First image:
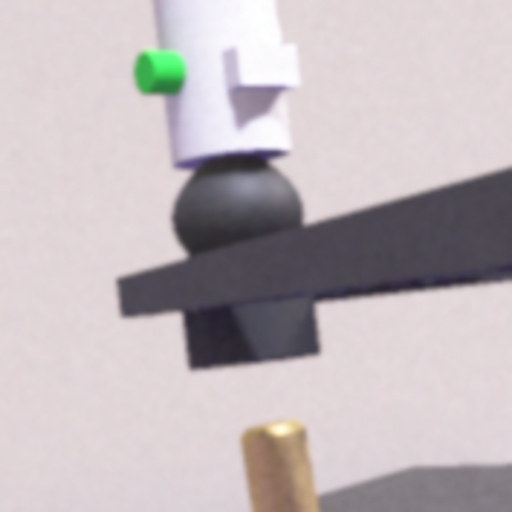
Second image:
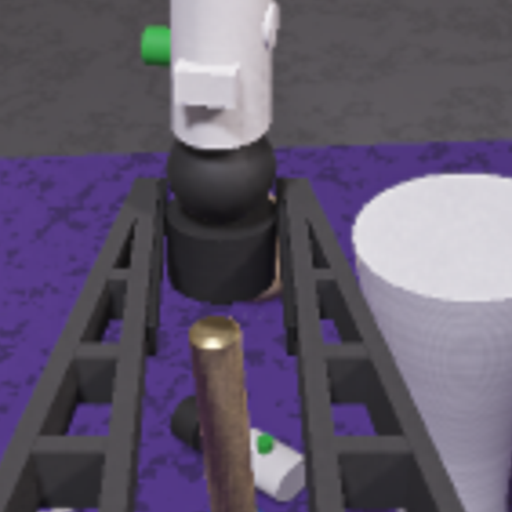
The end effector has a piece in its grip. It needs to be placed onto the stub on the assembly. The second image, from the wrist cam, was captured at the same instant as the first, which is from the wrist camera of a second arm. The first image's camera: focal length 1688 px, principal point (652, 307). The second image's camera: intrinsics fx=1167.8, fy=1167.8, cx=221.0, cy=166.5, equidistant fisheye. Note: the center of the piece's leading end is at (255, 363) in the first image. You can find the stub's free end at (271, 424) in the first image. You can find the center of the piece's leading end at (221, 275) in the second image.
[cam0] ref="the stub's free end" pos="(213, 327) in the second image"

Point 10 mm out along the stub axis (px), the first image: (259, 343)
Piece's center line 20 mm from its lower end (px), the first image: (236, 202)
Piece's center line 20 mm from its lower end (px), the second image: (221, 156)
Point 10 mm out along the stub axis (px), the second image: (208, 273)
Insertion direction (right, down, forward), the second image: [0.08, 0.87, 0.49]
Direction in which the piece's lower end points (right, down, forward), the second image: [0.00, 0.88, 0.47]
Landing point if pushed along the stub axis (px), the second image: (225, 315)
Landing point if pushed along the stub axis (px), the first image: (265, 423)
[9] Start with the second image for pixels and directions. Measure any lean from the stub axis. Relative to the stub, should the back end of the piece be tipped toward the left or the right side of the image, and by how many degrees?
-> Toward the left side, 5 degrees
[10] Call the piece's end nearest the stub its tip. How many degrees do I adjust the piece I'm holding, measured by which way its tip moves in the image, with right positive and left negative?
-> 5°
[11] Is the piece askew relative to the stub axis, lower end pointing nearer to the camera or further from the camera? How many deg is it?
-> Nearer, 2°
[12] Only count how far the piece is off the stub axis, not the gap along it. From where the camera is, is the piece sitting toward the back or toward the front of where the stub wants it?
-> back
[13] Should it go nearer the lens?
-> Yes
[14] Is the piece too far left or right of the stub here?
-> right
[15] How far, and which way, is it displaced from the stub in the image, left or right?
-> 2 mm right
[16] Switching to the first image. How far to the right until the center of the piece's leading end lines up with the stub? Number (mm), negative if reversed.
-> 1
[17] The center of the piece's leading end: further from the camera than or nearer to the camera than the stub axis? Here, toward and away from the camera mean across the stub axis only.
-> Further
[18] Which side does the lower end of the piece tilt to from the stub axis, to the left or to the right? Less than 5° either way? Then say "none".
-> none
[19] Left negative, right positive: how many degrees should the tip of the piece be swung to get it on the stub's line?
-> 2°
